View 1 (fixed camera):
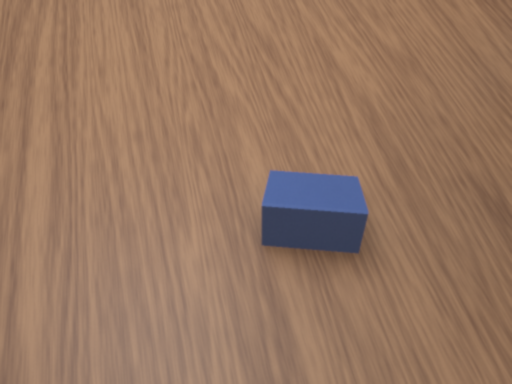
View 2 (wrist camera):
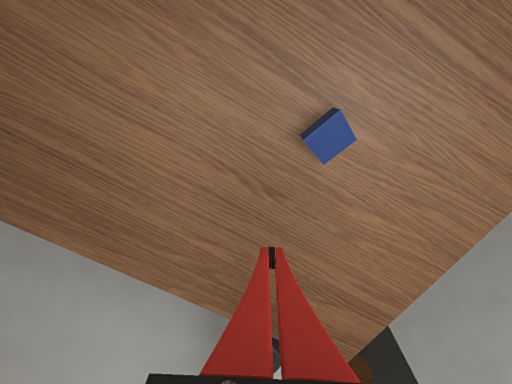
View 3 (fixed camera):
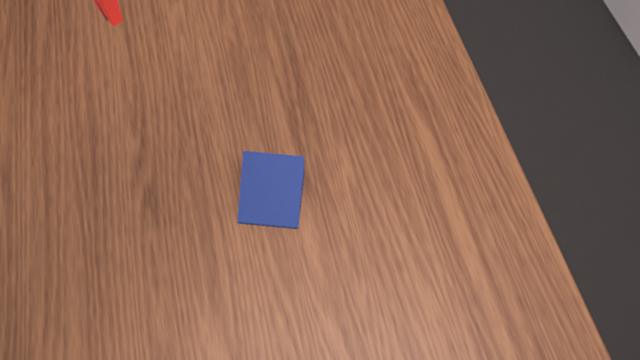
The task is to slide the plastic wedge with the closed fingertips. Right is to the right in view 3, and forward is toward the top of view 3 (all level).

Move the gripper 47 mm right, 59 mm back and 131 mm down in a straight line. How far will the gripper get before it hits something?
All the way
